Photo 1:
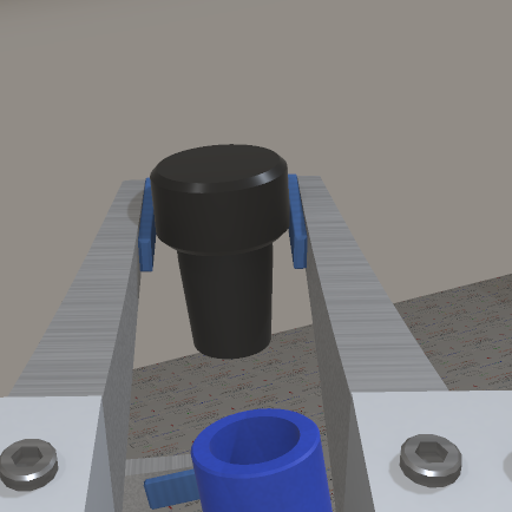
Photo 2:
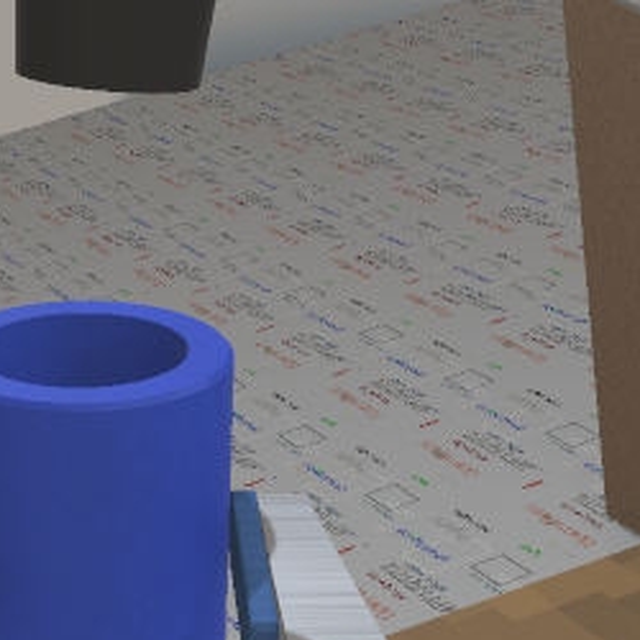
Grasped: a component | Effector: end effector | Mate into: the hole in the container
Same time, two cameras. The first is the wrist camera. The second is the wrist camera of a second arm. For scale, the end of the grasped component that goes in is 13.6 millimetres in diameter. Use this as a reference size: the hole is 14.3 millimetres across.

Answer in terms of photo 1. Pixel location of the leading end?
(232, 339)
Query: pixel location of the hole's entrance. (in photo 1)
(254, 439)
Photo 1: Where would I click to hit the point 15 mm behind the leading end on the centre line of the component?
(224, 247)
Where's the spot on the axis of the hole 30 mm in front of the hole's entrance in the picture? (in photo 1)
(221, 259)
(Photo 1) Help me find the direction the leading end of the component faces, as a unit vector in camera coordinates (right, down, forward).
[0.09, 0.93, 0.37]
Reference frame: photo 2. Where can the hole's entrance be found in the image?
(81, 348)
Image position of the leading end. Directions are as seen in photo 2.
(107, 78)
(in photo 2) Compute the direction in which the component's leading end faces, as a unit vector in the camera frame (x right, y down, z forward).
[-0.07, 0.92, 0.38]
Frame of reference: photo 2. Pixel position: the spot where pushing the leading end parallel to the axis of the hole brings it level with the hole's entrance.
(107, 351)
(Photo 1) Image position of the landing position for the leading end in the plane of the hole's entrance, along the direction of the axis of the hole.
(252, 445)
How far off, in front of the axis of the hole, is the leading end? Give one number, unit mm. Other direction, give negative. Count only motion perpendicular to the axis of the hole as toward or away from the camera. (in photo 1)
1.8
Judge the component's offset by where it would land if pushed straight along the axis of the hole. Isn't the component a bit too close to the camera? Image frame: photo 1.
Yes
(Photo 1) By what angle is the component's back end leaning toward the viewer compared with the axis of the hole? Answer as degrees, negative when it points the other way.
5
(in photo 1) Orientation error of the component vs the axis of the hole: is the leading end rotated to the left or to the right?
Left
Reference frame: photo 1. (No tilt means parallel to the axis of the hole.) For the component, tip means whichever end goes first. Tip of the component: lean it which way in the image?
Right
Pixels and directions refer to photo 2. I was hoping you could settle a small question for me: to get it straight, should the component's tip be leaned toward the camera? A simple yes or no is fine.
No
